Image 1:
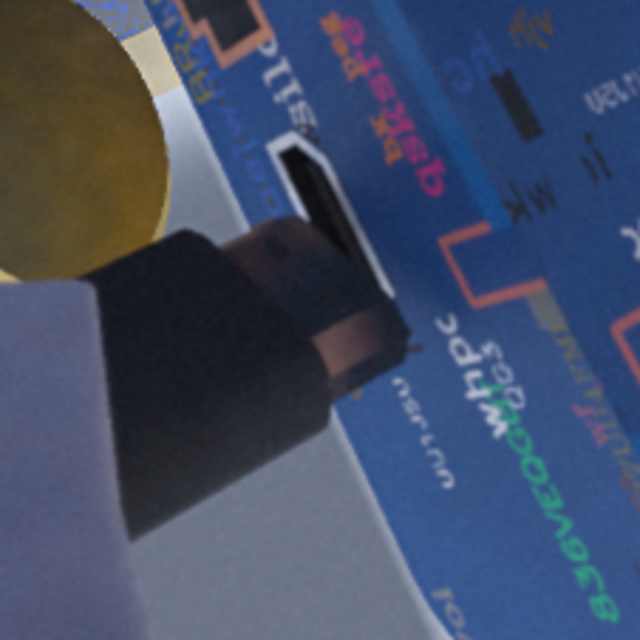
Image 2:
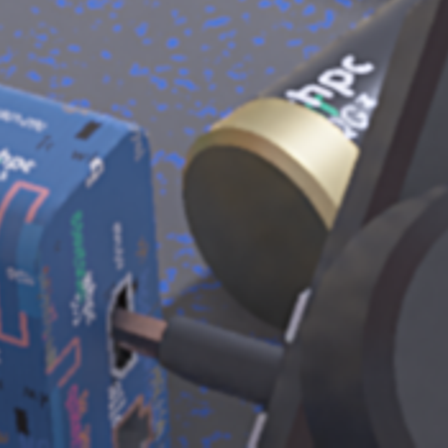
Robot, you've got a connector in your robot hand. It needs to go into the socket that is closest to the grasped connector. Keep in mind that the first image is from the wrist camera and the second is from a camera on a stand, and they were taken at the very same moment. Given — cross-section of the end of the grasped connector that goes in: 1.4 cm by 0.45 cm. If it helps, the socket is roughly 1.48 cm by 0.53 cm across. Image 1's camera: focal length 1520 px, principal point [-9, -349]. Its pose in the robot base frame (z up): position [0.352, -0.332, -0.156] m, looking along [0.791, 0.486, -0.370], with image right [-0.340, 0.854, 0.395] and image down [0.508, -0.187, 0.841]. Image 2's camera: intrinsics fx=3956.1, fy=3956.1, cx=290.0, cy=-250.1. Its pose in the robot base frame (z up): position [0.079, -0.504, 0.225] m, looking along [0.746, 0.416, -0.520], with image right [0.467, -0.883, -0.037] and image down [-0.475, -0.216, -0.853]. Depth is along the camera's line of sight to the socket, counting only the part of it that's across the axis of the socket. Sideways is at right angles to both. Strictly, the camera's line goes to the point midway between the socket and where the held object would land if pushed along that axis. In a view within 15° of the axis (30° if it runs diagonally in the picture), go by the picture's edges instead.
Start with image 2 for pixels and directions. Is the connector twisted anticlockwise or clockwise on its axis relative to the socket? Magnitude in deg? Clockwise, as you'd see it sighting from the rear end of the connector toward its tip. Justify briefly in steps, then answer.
Across its tip, its midline runs from [122, 346] to [132, 316]
Matched to the socket, that would run from [119, 340] to [135, 322]
So it's rolled about 40° anticlockwise
Answer: 40° anticlockwise
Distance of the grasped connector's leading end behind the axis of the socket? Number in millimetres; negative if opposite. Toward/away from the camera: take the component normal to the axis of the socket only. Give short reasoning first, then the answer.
Image 2: tip at [127, 331], socket at [121, 331]
Image 1: tip at [343, 275], socket at [336, 234]
Let g be the gap along the axis, d the offset away from image 2's camera, and s the offset downward in image 2
s ≈ -0.2 mm
In image 2 it looks 0.9 mm out along the axis: 0.91 g + 0.42 d = 0.9
In image 1 it looks 2.8 mm across the axis (down is positive): -0.73 d - 0.68 s = 2.8
Solving: g = 2.7 mm, d = -3.6 mm
Answer: -3.6
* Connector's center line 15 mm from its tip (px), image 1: [188, 356]
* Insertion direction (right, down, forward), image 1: [0.85, -0.19, 0.49]
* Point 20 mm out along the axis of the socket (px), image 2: [240, 369]
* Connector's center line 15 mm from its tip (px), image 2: [217, 360]
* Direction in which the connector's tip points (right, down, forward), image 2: [-0.88, -0.22, 0.42]
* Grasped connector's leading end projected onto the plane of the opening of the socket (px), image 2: [111, 326]
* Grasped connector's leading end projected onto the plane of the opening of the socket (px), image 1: [369, 262]
